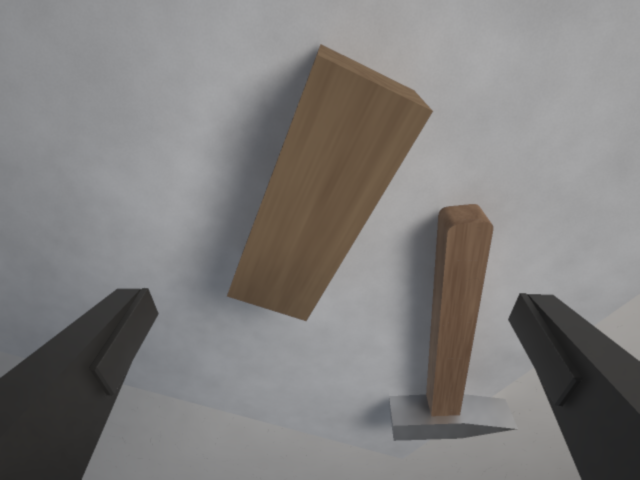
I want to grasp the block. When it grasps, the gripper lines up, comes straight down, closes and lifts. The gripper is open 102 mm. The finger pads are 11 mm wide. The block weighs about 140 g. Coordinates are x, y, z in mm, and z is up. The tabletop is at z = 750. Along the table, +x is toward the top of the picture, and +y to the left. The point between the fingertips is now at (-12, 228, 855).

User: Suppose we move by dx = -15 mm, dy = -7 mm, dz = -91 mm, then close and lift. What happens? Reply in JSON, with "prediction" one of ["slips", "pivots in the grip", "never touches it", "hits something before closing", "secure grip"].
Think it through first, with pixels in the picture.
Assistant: Open fingertips: (247, 198) and (441, 199)
Their height above the table: 14 mm
Way in: clear.
The fingers overlap it by 23 mm from their tips.
Width at the pads: 53 mm
Once gripped, the pads press on it about 20° from head-on.
Weight: about 140 g
Center of mass: (312, 202), 1 mm horizontally from the middle of where it's gripped
The pads can hold that.
Answer: {"prediction": "secure grip"}
